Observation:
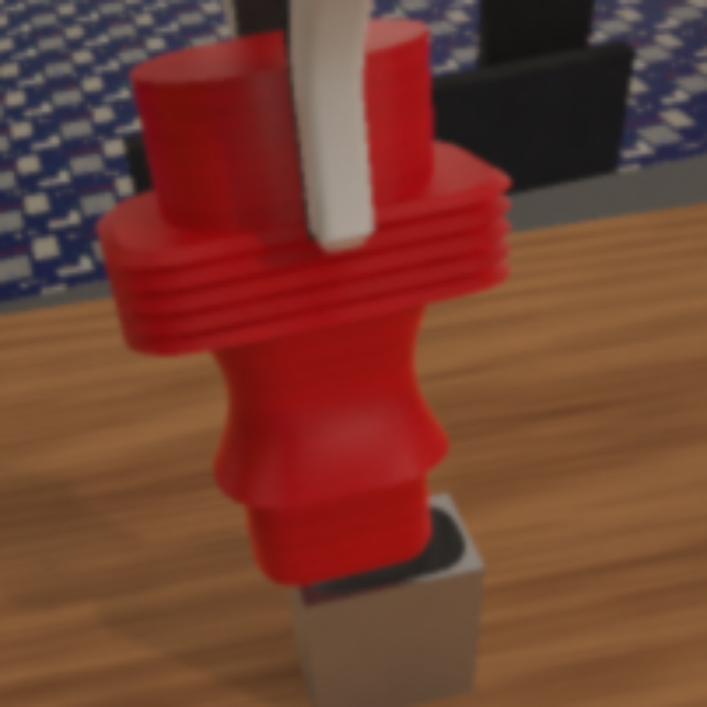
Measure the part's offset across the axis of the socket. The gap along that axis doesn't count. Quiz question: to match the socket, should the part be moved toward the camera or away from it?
Away from it

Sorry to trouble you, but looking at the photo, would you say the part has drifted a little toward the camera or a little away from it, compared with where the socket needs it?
toward

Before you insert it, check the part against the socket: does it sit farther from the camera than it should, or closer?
Closer

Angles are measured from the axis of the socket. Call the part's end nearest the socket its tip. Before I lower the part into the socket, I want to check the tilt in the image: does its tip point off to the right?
Yes

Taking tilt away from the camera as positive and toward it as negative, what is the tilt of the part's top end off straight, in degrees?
+11°

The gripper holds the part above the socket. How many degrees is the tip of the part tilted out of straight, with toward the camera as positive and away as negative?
+11°

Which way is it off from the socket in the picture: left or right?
Left

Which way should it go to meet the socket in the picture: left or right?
Right
